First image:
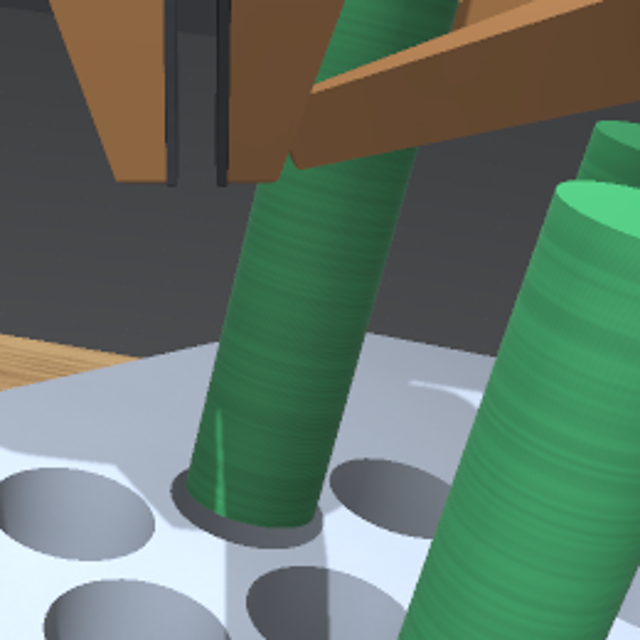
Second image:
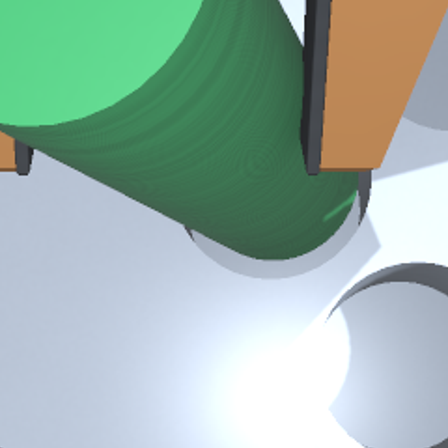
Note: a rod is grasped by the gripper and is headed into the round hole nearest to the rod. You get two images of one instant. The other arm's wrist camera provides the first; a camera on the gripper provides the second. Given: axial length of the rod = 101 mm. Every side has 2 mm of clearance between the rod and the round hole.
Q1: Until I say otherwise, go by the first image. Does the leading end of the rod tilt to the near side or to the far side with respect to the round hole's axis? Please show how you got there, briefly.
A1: If it were straight, the rod would be seen about 60° from end-on
It's seen about 68° from end-on
Its back end leans 68 - 60 = 8° to the far side, so its leading end points to the near side
=> Near side
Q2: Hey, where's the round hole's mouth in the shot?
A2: (247, 503)
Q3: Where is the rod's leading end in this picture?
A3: (250, 497)
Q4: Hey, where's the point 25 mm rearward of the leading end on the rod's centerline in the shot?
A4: (288, 349)
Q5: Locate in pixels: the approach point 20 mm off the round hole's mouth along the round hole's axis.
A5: (276, 393)
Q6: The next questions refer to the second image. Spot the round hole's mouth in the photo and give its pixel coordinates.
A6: (271, 179)
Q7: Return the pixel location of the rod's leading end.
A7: (274, 176)
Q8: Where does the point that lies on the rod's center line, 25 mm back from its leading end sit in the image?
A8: (242, 145)
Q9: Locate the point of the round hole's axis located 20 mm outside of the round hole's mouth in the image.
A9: (269, 152)
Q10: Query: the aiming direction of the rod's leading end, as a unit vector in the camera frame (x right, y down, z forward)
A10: [0.21, -0.05, 0.98]
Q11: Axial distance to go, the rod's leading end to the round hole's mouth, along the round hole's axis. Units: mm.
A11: 1.5 mm
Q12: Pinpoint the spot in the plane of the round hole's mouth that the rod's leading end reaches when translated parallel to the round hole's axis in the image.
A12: (274, 178)
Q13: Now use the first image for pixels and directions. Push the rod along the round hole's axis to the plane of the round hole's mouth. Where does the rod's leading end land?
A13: (248, 505)
